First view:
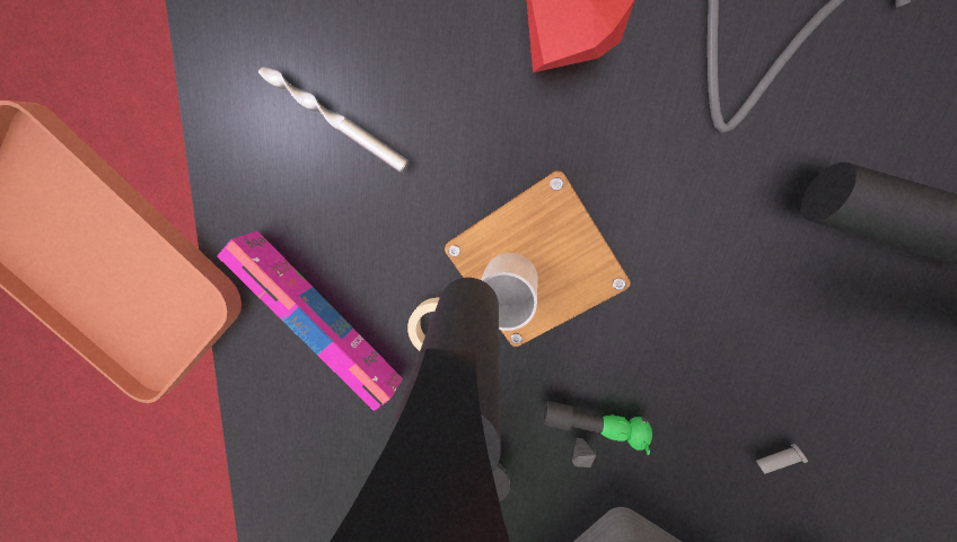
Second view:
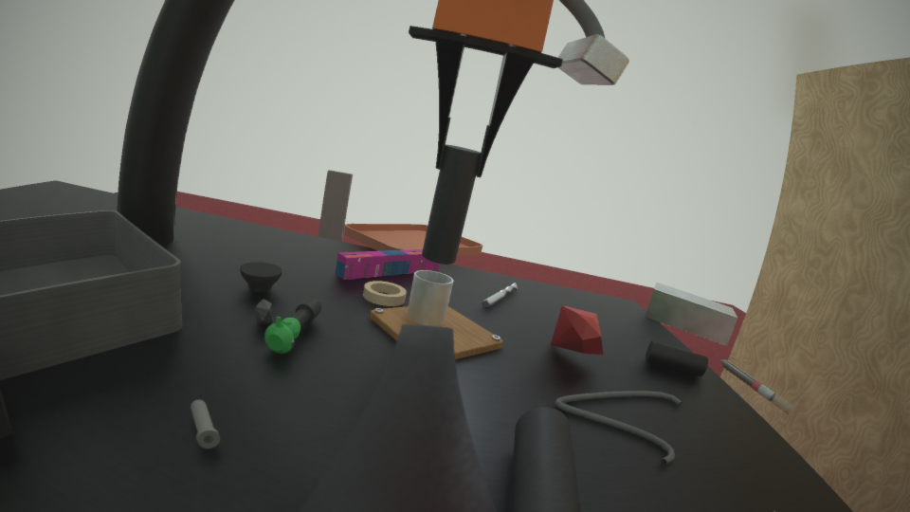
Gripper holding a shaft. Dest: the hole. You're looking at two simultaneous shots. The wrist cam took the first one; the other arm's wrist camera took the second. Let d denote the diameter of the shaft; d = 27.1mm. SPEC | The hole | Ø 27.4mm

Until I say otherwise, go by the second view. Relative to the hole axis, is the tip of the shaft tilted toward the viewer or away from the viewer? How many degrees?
6° away

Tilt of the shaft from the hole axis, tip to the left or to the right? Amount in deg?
1° left

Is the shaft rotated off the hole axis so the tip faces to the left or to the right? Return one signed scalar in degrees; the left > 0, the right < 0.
1

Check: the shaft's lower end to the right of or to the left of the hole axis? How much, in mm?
0.6 mm right

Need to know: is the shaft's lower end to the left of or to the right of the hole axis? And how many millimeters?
0.6 mm right

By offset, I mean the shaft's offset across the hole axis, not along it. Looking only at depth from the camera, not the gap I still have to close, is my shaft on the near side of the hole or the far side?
It's on the far side.
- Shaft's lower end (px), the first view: (468, 305)
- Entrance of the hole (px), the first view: (505, 302)
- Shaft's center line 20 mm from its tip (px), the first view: (465, 325)
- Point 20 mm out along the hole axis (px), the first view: (500, 320)
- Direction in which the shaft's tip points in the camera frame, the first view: [0.04, -0.31, 0.95]
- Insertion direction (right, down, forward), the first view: [0.16, -0.31, 0.94]
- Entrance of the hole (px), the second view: (434, 276)
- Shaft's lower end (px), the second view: (438, 257)
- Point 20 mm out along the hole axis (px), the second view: (439, 251)
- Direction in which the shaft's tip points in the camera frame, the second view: [-0.22, 0.92, 0.33]
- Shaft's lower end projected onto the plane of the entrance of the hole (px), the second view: (435, 271)
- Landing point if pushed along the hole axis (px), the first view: (473, 295)
